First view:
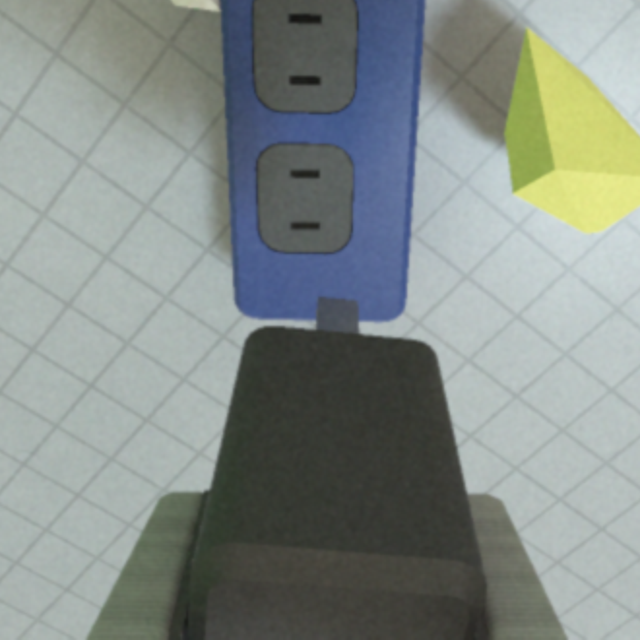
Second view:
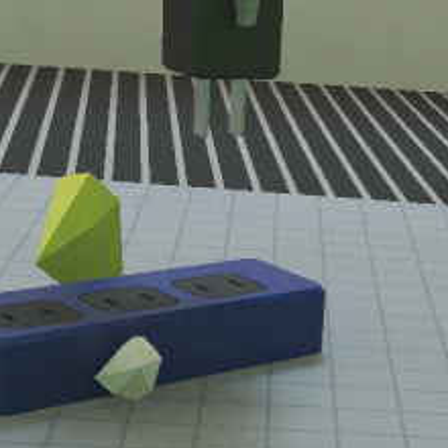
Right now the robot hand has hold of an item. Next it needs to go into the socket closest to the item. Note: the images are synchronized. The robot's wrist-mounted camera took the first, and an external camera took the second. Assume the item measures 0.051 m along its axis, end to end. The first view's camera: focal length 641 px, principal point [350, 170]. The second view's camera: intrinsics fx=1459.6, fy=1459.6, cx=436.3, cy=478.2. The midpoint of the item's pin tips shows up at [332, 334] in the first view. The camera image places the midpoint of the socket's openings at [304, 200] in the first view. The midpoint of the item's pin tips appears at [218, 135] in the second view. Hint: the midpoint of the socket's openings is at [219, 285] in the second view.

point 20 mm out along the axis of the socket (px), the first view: [297, 240]
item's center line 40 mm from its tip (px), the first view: [327, 571]
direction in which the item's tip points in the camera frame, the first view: [-0.01, -0.37, 0.93]
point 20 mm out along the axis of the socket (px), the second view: [221, 223]
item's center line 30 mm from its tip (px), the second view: [222, 36]
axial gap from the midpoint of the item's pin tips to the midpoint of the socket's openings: 46 mm
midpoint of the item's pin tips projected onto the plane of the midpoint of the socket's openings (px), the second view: [213, 277]
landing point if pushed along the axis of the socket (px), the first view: [339, 215]
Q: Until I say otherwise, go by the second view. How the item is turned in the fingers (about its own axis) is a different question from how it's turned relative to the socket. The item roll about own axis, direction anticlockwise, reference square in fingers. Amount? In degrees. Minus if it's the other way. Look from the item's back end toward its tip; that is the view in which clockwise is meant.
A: -6
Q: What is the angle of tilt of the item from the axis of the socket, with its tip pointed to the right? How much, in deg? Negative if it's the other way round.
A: 0
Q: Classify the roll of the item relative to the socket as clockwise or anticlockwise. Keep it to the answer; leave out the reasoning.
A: clockwise
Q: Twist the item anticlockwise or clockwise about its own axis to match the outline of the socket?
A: anticlockwise
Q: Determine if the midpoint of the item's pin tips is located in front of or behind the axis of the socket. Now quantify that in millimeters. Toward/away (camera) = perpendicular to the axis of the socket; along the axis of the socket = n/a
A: behind, 8 mm
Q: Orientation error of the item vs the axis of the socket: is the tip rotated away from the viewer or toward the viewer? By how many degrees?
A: toward, 1°
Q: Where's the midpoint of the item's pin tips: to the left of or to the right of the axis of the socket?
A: left
